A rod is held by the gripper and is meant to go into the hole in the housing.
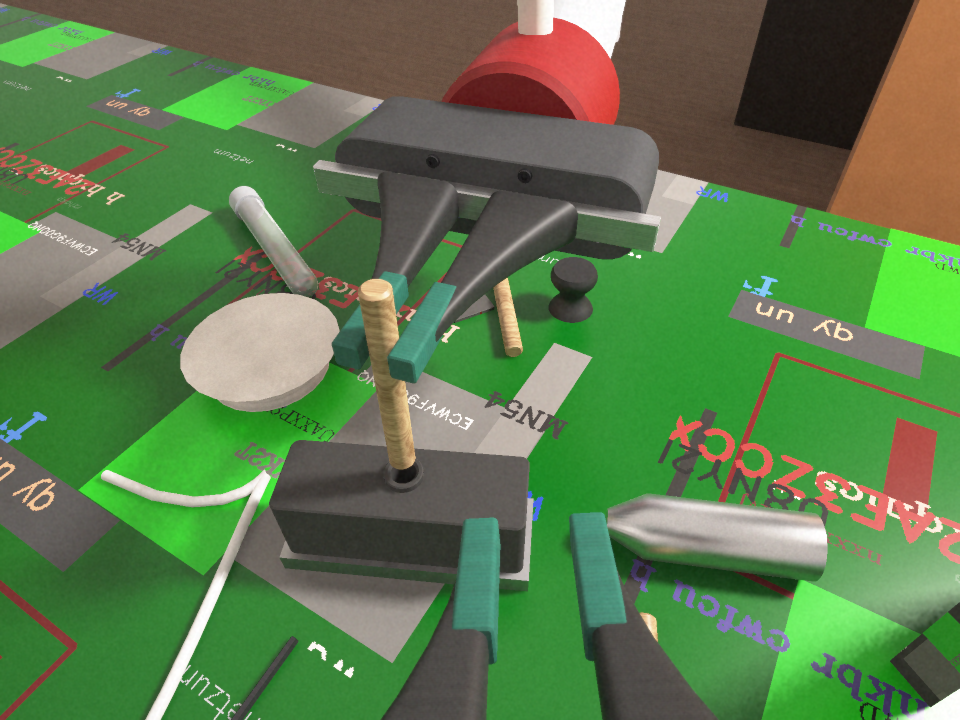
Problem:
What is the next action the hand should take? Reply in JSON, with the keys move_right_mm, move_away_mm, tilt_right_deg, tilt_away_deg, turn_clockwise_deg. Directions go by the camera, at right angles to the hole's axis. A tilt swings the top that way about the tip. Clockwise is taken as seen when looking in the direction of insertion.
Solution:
{"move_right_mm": -0.4, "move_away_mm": 0.8, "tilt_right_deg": -1, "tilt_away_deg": 0, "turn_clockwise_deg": 0}
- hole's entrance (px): [403, 471]
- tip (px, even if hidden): [402, 460]
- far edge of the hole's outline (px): [401, 460]
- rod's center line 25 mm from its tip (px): [394, 413]
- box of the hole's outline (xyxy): [390, 460, 416, 482]
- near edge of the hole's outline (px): [405, 481]
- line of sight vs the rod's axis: 36°
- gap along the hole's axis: 7.5 mm
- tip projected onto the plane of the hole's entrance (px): [404, 472]
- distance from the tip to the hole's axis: 0.9 mm
